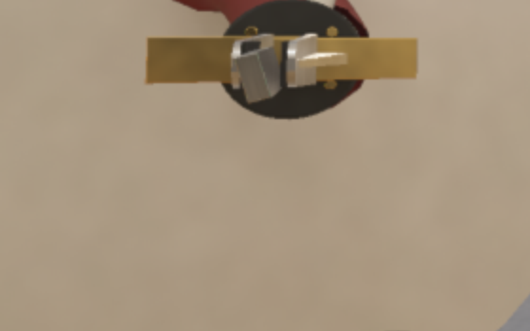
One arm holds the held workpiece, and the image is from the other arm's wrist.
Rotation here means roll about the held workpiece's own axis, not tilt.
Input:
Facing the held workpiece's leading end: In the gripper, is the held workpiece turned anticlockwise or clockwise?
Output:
Anticlockwise
